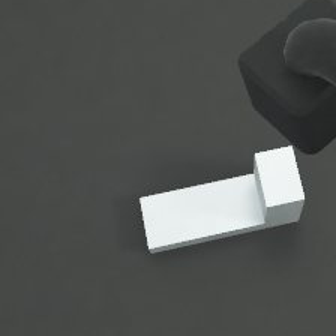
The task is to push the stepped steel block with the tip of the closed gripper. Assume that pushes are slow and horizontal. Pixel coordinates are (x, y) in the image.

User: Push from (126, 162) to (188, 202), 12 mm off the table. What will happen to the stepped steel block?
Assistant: It slides, and turns counterclockwise by about 20° (seen from above).
